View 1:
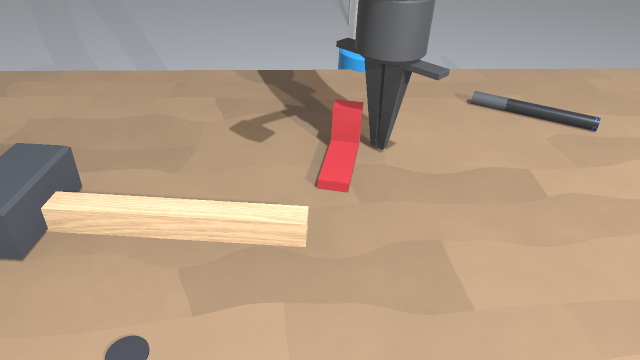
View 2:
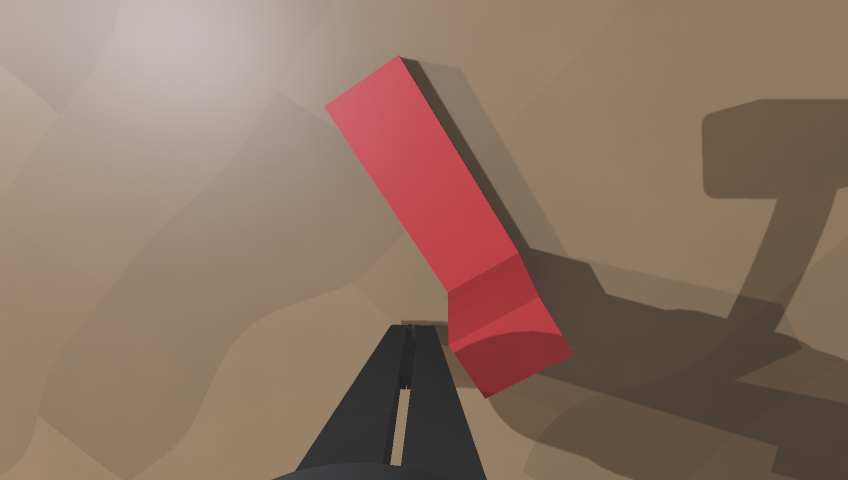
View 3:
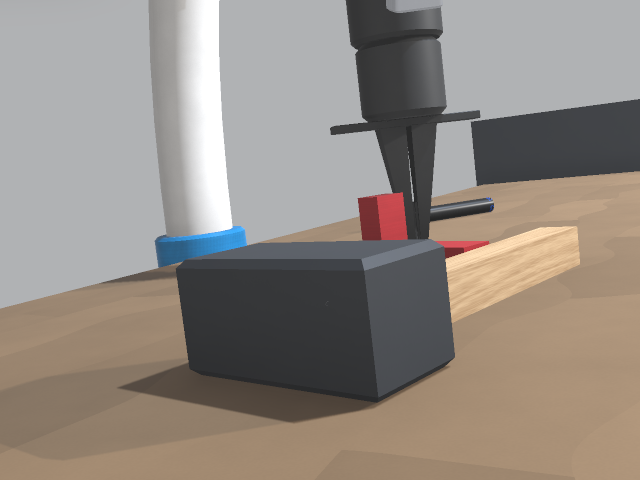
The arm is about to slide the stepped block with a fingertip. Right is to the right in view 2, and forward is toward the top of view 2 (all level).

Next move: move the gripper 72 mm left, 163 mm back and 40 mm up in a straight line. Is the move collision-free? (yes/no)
yes
